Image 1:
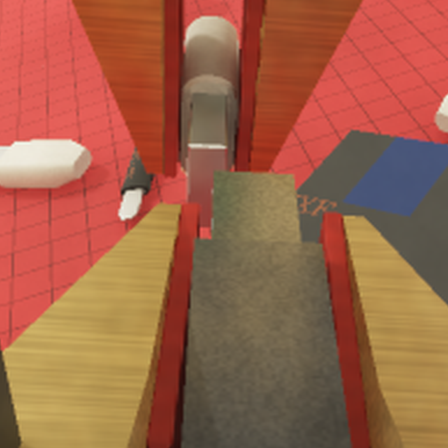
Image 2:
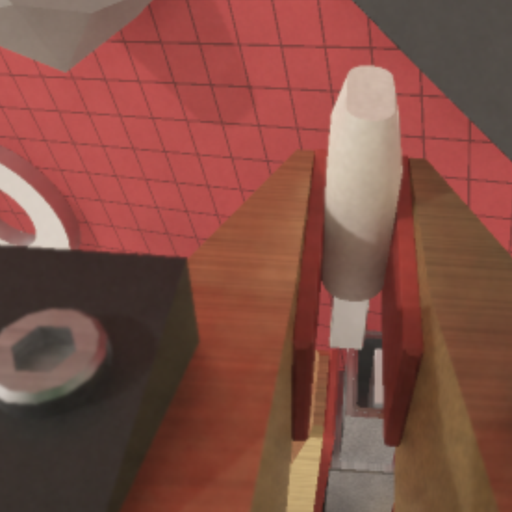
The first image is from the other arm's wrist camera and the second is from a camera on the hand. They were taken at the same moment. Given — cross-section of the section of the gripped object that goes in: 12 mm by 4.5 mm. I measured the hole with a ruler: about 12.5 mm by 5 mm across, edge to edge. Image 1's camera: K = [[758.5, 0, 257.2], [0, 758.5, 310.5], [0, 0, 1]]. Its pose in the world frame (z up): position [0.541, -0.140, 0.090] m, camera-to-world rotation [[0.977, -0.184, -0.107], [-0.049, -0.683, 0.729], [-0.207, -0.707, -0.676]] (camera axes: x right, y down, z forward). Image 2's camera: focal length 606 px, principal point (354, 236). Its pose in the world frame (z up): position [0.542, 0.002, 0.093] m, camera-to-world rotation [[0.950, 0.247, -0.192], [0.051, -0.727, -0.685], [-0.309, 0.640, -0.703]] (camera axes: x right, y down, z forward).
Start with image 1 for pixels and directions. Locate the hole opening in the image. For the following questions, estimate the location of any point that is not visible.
(248, 234)
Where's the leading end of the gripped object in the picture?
(205, 189)
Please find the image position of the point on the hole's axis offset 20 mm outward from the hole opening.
(246, 140)
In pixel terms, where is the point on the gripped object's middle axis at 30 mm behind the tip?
(210, 67)
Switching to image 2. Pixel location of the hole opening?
(374, 371)
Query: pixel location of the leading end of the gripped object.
(347, 312)
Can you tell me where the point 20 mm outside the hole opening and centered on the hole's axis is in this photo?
(389, 280)
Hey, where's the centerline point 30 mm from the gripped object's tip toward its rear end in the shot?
(365, 137)
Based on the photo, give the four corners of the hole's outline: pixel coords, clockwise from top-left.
(358, 337), (390, 339), (391, 409), (356, 407)
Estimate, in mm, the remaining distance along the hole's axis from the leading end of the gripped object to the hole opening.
11 mm
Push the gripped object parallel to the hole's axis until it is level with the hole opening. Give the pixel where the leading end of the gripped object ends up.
(342, 360)
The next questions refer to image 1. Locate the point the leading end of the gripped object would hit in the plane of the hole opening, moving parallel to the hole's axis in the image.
(203, 245)
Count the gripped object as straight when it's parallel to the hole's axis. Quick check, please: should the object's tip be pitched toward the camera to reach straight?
Yes
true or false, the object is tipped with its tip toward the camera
false
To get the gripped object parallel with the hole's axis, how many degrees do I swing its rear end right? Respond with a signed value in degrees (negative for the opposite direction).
0
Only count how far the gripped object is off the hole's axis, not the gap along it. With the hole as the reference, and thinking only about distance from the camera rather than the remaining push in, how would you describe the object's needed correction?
Closer to the camera
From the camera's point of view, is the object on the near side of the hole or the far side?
The far side.
